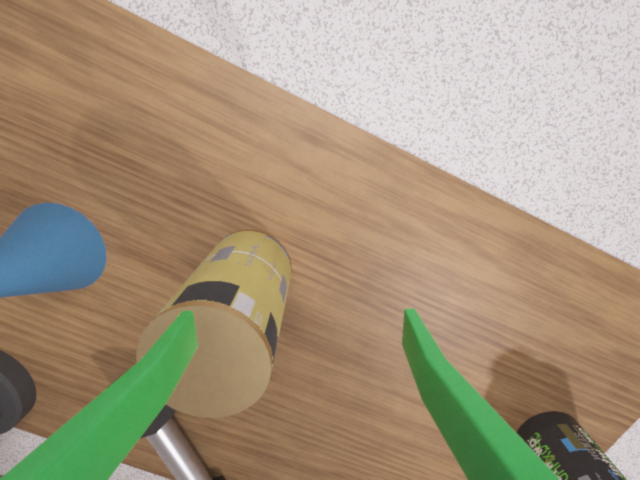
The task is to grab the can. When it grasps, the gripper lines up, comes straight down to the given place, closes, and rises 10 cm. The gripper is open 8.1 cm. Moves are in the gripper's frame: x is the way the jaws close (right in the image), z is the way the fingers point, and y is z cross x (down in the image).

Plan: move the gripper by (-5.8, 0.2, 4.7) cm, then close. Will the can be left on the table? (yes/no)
yes

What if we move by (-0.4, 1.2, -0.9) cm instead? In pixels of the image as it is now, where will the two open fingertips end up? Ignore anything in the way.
(181, 370) and (395, 368)

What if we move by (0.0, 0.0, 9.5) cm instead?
(245, 247) and (370, 245)

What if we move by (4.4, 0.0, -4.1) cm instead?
(300, 411) and (594, 410)

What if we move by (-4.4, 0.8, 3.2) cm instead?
(131, 308) and (297, 306)
